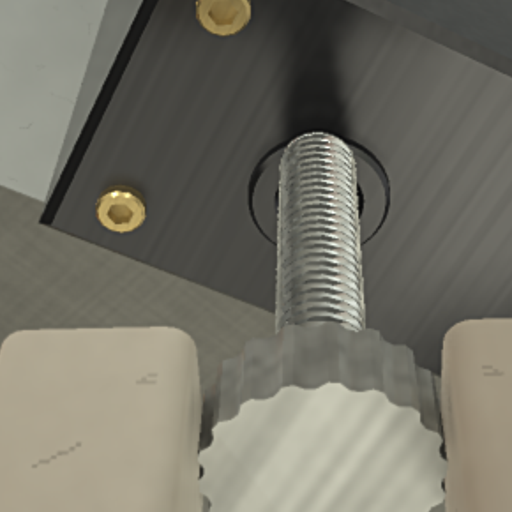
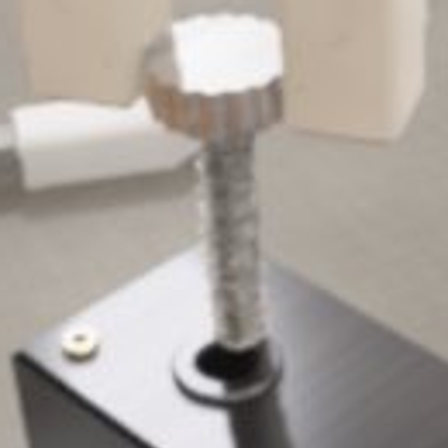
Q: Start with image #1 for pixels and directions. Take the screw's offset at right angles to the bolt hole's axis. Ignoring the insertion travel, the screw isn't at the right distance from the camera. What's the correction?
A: Move it farther from the camera.
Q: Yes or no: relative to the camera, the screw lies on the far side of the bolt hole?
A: No
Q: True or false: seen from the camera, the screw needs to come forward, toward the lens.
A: False
